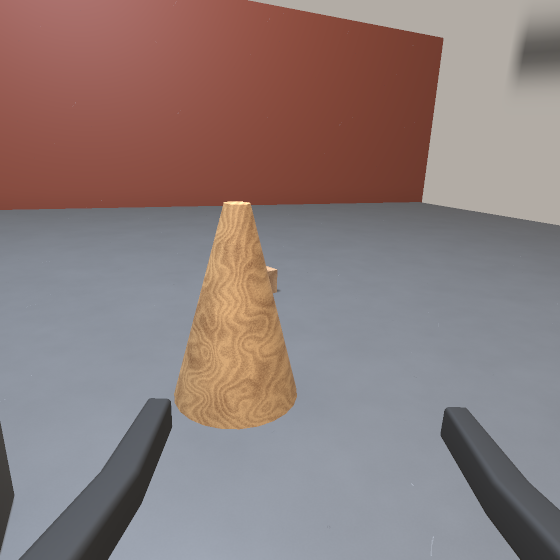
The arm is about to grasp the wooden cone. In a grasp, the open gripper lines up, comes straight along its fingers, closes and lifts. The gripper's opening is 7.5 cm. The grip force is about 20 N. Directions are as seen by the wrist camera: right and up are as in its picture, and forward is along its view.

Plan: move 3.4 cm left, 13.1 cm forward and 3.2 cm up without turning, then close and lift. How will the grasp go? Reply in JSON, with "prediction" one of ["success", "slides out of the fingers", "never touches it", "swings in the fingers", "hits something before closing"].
{"prediction": "success"}
